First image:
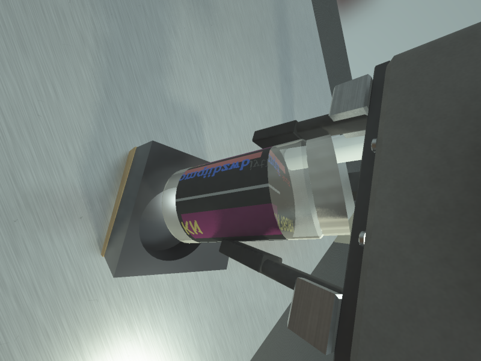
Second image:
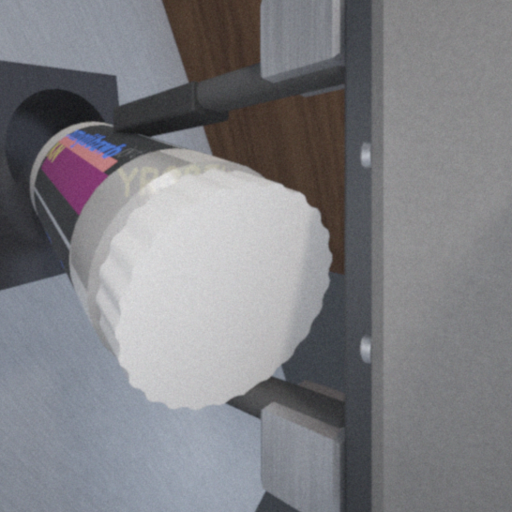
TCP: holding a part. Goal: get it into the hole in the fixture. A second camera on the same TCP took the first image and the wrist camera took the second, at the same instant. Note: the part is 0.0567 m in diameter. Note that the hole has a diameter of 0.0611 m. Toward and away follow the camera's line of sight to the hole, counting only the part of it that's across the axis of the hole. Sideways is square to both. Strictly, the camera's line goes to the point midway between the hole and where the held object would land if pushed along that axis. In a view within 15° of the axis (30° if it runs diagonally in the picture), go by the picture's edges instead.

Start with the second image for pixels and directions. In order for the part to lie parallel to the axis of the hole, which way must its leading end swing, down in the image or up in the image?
down

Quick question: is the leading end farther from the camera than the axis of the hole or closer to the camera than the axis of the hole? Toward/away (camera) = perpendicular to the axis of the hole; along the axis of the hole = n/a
farther

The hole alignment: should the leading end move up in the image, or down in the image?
up

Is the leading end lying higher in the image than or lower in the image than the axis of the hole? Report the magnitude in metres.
lower, 0.017 m

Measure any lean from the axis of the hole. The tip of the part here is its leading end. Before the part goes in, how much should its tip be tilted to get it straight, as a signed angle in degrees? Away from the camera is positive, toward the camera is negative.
-20°

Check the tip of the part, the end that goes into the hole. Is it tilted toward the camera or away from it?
Away from it
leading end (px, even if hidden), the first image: (189, 205)
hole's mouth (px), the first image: (178, 223)
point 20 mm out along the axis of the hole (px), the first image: (189, 228)
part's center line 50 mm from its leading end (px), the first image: (246, 196)
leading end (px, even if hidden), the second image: (90, 183)
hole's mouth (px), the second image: (65, 151)
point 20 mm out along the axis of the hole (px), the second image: (87, 146)
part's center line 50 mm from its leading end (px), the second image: (132, 218)
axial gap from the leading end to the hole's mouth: 0.016 m
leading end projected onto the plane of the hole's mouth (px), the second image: (73, 185)
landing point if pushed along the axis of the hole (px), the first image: (180, 203)
